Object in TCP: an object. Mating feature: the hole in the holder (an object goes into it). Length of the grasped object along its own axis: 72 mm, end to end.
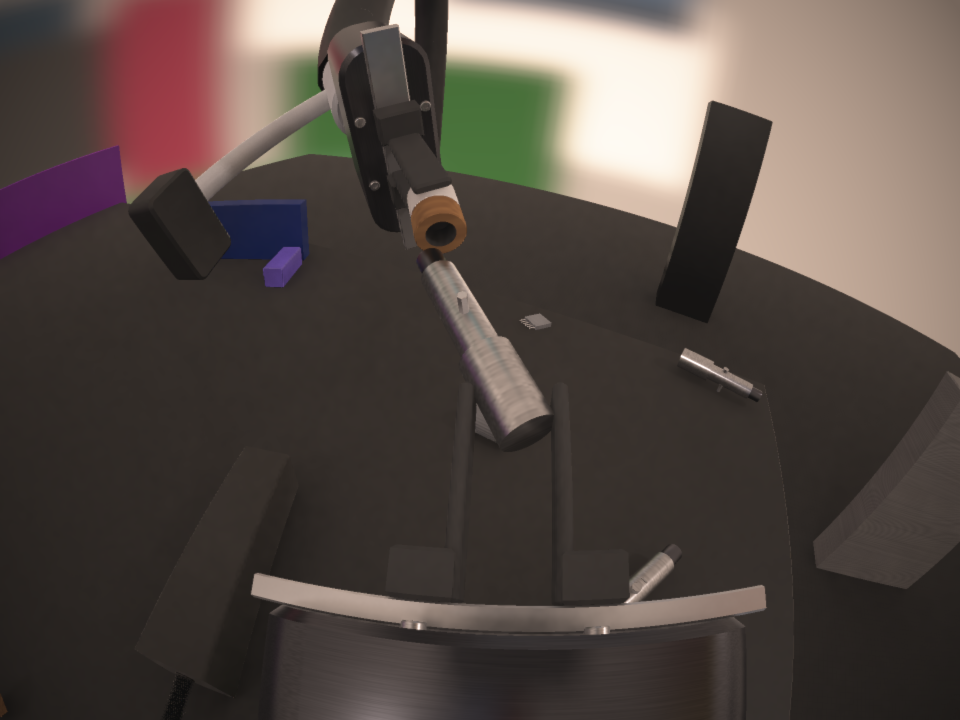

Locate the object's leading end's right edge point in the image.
[441, 253]
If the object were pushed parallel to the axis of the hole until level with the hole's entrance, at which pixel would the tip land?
[428, 255]
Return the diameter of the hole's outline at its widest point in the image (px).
32
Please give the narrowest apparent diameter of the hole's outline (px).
24
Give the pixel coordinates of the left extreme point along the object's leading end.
[417, 263]
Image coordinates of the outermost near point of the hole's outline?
[438, 222]
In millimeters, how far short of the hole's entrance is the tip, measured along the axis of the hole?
1.4 mm
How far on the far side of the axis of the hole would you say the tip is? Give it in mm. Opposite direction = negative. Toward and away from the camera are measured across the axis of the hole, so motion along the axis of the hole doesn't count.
8.0
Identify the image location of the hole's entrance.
[441, 234]
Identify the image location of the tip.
[429, 258]
